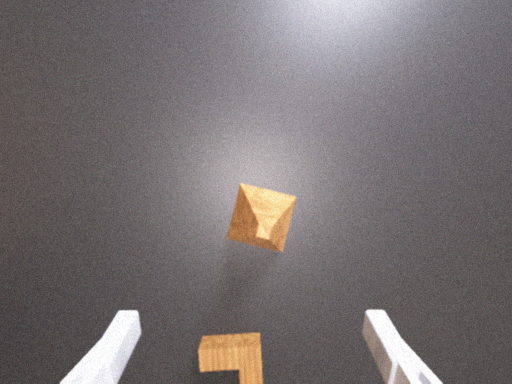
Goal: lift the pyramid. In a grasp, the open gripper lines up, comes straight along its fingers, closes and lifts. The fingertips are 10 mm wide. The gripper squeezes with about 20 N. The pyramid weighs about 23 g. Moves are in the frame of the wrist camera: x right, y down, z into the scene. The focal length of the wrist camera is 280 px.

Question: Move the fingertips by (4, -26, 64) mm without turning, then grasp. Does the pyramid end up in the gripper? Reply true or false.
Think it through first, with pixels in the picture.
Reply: Open fingertips: (185, 239) and (332, 239)
Their height above the table: 25 mm
Way in: clear.
The fingers overlap it by 13 mm from their tips.
Width at the pads: 25 mm
Once gripped, the pads press on it about 25° from head-on.
Weight: about 23 g
Center of mass: (262, 221)
The pads can hold that.
Answer: true

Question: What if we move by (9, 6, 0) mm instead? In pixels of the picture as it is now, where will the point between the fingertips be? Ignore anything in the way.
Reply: (272, 336)

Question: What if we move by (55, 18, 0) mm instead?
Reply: (376, 361)

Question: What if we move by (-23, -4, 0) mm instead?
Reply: (199, 312)

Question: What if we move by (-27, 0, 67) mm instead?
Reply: (214, 276)

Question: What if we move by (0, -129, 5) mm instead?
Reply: (252, 37)

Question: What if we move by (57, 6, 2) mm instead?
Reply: (378, 334)

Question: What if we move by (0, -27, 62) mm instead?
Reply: (253, 237)

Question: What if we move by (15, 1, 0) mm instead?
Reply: (285, 323)
